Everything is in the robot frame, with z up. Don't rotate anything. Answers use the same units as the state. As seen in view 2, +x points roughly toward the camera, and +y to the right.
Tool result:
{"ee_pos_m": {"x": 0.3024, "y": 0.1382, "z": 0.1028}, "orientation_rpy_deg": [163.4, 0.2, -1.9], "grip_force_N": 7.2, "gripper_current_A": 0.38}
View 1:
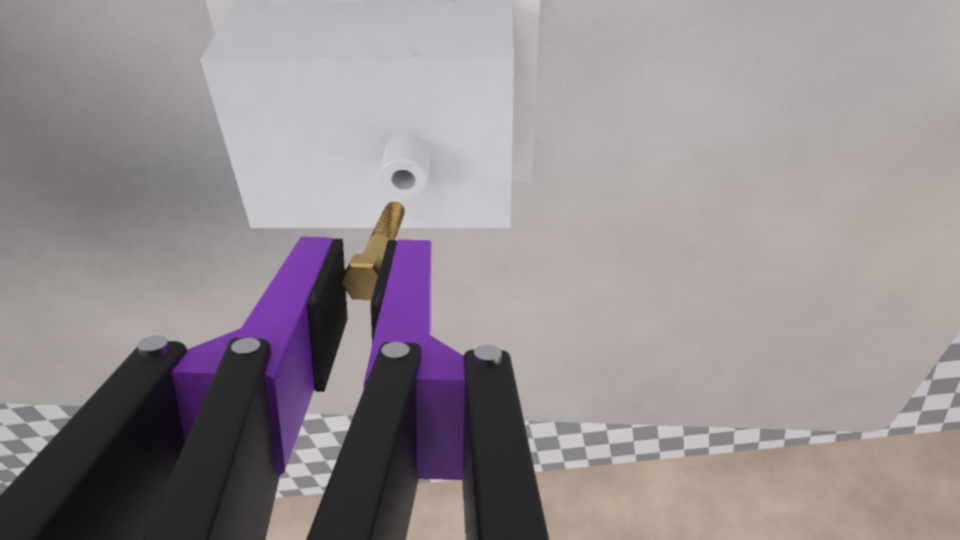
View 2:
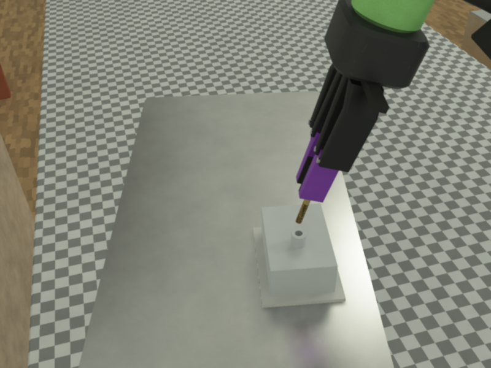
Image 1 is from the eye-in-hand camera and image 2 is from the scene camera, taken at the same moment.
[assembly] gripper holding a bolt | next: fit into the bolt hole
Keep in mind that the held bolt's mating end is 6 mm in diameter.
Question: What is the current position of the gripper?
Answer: {"x": 0.3024, "y": 0.1382, "z": 0.1028}
